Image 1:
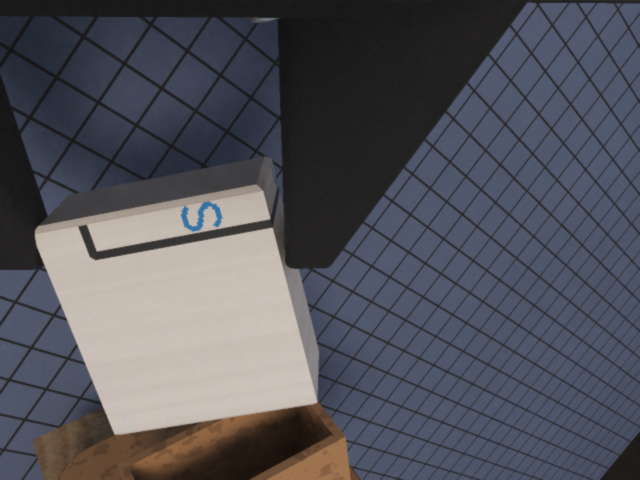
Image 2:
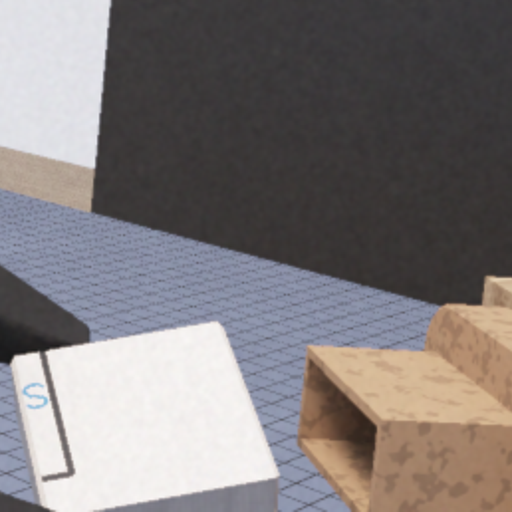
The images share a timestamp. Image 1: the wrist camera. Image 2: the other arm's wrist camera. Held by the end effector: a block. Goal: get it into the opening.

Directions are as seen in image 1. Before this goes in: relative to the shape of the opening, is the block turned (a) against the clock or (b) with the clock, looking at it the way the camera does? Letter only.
b
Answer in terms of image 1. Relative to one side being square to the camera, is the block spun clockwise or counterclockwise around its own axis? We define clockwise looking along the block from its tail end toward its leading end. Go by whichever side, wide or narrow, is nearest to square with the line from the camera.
clockwise
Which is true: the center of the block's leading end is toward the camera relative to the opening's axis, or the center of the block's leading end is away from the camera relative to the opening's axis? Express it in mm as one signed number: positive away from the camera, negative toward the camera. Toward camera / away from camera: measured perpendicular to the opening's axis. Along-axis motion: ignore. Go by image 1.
-0.6
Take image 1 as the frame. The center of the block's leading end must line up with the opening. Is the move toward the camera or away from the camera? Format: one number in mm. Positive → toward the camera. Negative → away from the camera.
-0.6
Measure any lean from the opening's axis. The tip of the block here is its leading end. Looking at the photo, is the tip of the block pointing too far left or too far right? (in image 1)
It's pointing too far right.
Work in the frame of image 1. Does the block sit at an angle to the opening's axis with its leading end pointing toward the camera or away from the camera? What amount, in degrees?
toward, 13 degrees
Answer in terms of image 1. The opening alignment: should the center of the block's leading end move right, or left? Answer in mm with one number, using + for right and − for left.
-1.0
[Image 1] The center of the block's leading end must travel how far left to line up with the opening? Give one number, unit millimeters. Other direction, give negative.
1.0
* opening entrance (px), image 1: (231, 450)
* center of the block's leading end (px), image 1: (222, 395)
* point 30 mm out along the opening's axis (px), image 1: (198, 330)
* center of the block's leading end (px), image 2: (248, 422)
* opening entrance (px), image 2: (336, 432)
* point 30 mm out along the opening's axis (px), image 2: (163, 425)
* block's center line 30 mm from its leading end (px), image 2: (74, 453)
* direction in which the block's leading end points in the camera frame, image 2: [0.98, -0.15, 0.09]
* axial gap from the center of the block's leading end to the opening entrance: 15.1 mm
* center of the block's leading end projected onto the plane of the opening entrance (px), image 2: (334, 426)
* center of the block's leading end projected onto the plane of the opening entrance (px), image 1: (237, 451)
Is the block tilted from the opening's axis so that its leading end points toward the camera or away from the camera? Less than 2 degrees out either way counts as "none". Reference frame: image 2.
toward
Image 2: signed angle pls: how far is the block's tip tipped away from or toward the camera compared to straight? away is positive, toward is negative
-5°
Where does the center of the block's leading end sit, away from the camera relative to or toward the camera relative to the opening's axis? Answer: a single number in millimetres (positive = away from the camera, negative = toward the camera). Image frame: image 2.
0.6
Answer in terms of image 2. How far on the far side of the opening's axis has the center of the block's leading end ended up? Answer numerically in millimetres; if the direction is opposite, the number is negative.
0.6
